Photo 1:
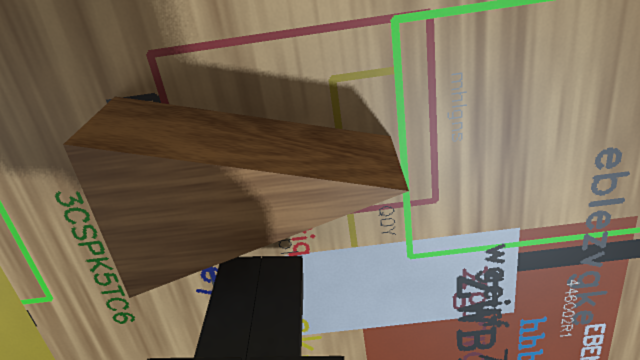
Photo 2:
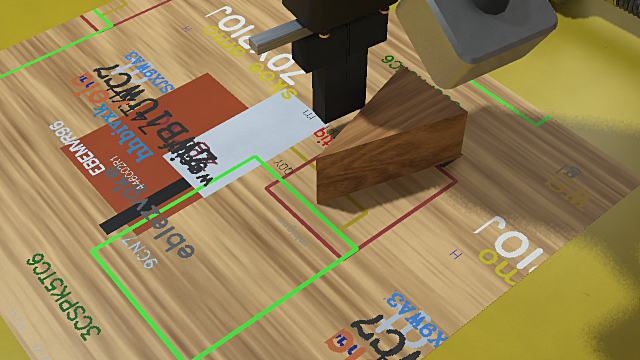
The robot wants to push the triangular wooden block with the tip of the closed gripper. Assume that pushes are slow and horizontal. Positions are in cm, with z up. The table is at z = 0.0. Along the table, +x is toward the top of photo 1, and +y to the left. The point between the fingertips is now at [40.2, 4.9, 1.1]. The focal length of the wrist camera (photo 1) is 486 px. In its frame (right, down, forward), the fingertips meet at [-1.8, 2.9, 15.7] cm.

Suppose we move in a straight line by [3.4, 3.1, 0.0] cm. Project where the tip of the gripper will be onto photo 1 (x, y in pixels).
[148, 176]

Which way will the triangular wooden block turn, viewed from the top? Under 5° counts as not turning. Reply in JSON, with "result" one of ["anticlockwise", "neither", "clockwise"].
{"result": "clockwise"}
